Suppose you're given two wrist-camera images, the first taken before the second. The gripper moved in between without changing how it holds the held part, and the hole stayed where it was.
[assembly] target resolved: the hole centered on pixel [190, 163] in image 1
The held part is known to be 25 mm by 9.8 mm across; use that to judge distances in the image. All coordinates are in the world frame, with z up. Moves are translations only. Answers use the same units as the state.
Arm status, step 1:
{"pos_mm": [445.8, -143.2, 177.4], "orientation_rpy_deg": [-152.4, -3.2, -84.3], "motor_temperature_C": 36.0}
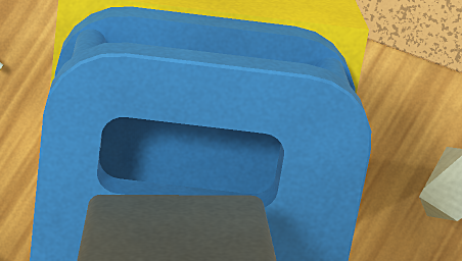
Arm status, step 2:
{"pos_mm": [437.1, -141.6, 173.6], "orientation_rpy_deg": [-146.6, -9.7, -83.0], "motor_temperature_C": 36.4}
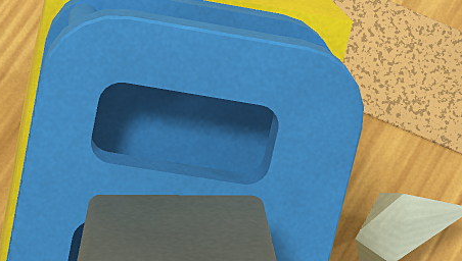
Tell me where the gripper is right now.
[437.1, -141.6, 173.6]
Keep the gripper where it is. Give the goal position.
[437.1, -141.6, 173.6]
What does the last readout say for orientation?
[-146.6, -9.7, -83.0]
